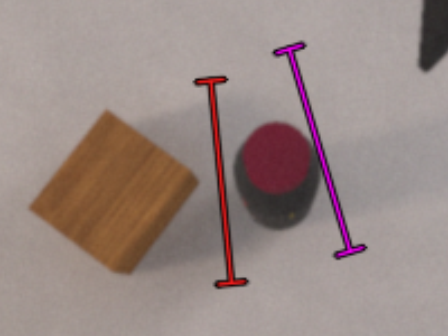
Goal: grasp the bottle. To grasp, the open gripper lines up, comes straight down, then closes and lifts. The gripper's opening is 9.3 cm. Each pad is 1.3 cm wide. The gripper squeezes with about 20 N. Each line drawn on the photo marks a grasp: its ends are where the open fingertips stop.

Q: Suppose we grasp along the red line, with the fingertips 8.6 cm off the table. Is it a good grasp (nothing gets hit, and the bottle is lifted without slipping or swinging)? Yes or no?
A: No
